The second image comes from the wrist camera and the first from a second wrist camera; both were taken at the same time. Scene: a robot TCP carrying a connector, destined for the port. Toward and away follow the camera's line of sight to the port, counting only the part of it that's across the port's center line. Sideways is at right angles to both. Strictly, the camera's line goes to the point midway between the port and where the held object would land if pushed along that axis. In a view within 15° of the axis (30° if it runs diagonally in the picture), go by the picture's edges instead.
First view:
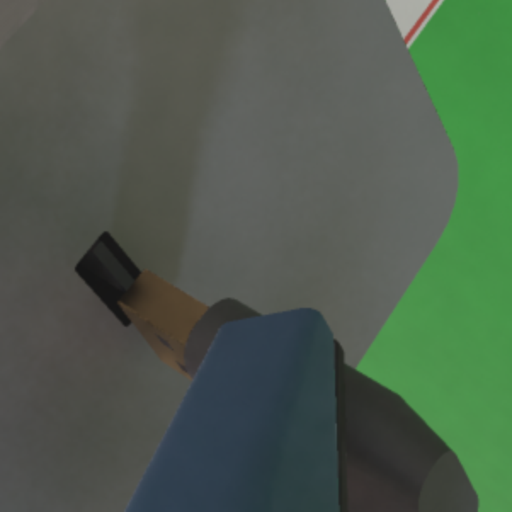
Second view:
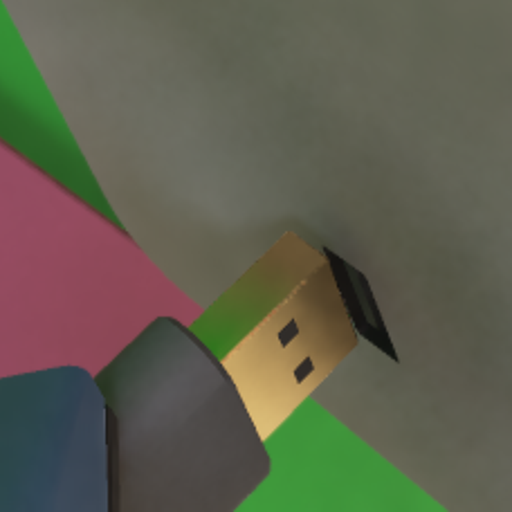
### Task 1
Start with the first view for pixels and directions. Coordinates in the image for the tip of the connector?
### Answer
(152, 314)
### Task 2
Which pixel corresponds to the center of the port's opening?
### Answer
(116, 279)
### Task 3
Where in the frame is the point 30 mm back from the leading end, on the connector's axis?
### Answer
(368, 452)
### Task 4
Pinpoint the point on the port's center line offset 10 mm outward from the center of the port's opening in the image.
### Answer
(179, 319)
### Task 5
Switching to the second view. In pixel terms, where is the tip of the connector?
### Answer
(325, 286)
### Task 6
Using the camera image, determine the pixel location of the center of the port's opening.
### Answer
(361, 305)
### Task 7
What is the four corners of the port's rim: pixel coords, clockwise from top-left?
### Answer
(320, 243), (365, 275), (400, 365), (357, 332)
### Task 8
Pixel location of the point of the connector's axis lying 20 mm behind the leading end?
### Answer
(144, 466)
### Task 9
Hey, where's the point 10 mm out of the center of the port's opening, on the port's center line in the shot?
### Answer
(277, 390)
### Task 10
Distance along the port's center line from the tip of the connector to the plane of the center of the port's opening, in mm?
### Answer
2.4 mm
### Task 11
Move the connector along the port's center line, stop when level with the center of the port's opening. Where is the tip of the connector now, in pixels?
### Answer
(345, 266)
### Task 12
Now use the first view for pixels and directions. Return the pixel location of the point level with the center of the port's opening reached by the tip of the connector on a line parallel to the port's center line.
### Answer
(138, 305)
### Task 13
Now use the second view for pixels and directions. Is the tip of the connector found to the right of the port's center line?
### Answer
no
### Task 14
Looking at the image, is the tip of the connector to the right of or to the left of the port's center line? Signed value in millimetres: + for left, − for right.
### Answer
3.0
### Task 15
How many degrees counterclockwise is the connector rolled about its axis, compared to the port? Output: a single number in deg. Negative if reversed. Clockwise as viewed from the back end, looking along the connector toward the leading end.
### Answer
-3
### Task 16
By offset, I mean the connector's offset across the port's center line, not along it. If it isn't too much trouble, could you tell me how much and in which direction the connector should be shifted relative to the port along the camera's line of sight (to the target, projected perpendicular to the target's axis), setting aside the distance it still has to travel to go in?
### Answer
4.5 mm away from the camera
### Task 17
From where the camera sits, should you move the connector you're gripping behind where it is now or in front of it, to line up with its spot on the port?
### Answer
Behind
